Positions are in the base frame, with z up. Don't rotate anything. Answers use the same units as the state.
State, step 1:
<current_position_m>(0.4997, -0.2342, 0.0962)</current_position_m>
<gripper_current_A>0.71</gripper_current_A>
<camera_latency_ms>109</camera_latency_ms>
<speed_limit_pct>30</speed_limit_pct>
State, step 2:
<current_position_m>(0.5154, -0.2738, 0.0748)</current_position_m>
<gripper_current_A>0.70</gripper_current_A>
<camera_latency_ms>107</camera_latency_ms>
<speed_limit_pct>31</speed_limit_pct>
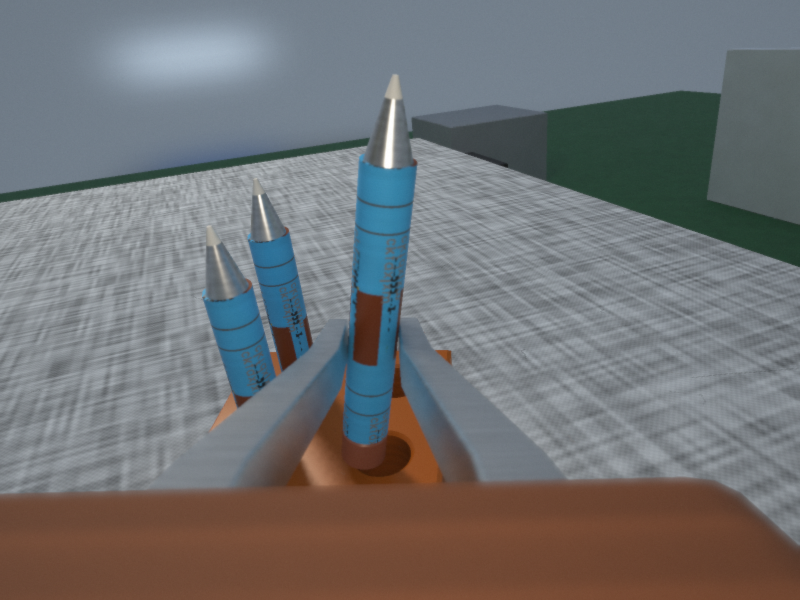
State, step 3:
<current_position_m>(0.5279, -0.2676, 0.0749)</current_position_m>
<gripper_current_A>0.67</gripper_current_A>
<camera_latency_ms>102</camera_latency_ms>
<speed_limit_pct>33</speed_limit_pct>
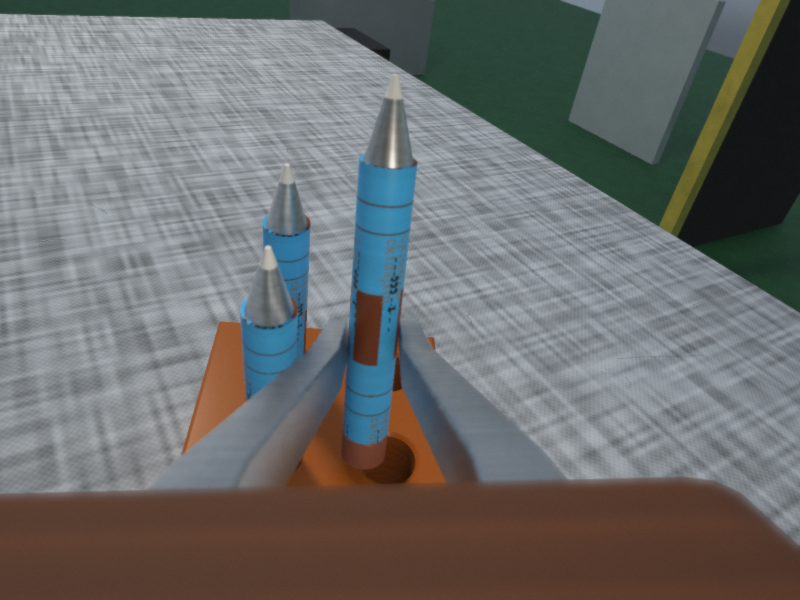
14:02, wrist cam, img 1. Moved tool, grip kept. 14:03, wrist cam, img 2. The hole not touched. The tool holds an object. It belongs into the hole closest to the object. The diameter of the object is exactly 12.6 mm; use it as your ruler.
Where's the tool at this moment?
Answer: (0.5279, -0.2676, 0.0749)

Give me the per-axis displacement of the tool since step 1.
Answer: (0.0282, -0.0334, -0.0213)
